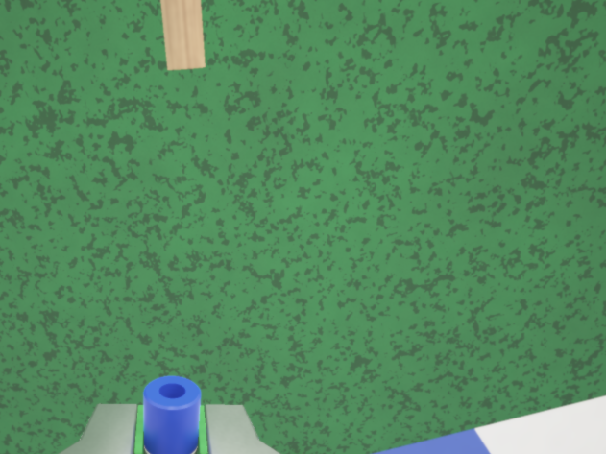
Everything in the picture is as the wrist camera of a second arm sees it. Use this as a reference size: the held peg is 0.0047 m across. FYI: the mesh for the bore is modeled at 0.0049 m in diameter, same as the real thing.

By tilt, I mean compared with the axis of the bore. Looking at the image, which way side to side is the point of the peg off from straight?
Right
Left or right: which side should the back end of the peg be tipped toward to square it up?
Right
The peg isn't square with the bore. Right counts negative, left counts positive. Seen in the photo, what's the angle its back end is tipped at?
8°
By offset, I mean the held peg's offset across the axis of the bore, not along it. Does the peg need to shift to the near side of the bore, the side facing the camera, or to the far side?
far
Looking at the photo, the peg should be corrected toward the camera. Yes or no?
No
